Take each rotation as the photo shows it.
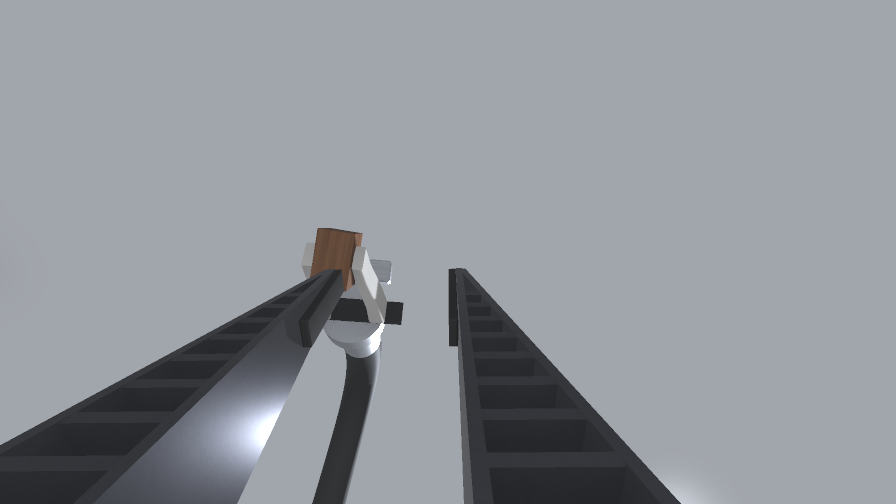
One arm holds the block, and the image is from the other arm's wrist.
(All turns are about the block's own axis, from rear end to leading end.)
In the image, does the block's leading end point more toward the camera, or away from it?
toward

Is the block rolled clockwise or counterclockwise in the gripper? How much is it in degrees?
clockwise, 4.6°
